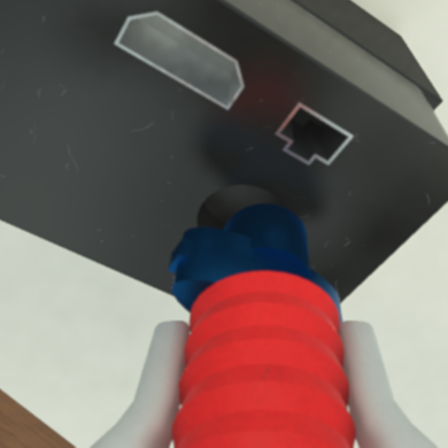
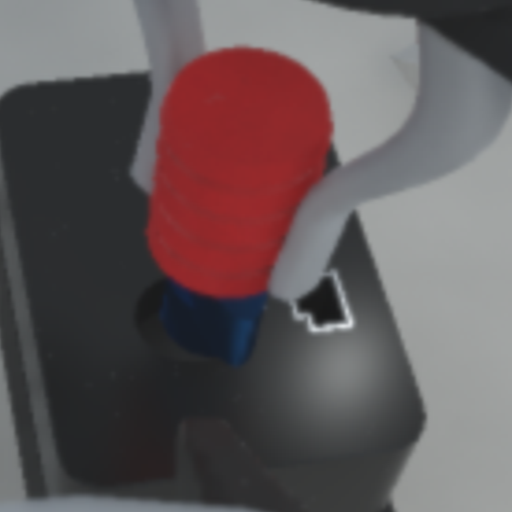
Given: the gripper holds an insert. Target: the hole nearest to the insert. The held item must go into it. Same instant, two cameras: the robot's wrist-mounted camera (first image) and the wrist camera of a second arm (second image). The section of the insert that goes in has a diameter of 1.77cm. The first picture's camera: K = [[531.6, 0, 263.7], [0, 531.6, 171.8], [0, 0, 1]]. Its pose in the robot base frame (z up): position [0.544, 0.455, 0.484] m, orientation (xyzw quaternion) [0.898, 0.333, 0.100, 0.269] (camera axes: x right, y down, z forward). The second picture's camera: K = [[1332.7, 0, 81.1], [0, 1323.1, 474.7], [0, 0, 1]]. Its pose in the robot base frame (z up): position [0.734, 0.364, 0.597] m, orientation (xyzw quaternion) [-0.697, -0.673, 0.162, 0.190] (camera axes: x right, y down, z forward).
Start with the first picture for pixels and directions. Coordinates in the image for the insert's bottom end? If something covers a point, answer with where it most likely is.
[265, 234]
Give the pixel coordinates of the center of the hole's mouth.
[242, 222]
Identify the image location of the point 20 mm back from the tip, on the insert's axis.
[264, 306]
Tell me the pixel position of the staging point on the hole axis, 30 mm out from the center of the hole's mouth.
[237, 331]
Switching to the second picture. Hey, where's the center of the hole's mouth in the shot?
[187, 317]
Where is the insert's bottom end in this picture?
[209, 319]
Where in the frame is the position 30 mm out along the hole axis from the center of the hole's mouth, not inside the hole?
[205, 213]
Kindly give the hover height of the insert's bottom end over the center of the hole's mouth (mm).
4.3
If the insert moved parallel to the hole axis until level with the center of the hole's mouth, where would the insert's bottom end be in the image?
[206, 332]
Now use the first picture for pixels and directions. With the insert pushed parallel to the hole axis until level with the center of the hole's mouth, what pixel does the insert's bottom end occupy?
[264, 222]
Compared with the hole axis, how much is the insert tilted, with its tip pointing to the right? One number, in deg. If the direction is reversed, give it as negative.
0
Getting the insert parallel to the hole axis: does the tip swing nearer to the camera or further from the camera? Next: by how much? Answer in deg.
0 degrees
